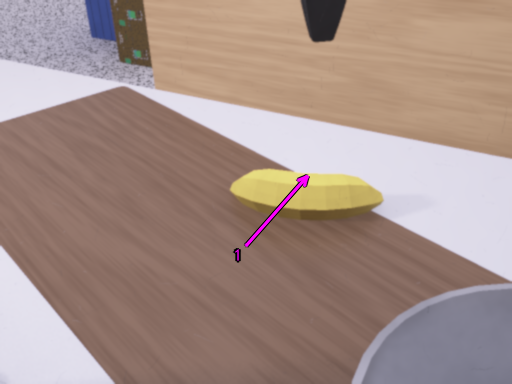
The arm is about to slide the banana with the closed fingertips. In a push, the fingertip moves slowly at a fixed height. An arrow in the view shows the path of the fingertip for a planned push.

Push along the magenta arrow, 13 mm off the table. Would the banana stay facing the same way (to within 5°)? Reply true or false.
false
